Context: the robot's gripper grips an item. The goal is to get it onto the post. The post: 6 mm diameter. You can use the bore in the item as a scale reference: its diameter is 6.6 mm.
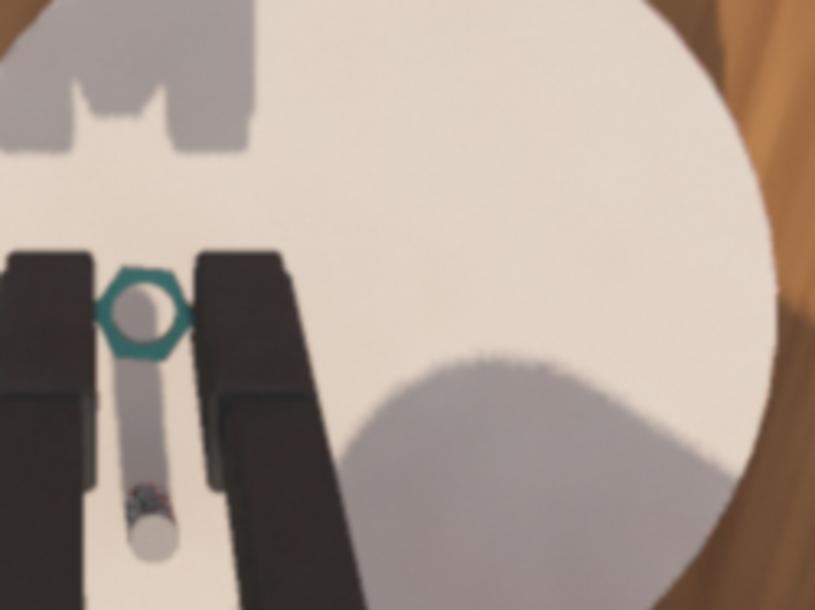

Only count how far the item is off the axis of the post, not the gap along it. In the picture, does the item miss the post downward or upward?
It misses upward in the picture.
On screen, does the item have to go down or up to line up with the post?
Down
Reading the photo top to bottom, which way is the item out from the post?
Toward the top
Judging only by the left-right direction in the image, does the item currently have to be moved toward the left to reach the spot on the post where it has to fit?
No
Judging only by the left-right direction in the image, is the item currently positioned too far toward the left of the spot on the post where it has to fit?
Yes
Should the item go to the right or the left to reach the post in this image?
The right
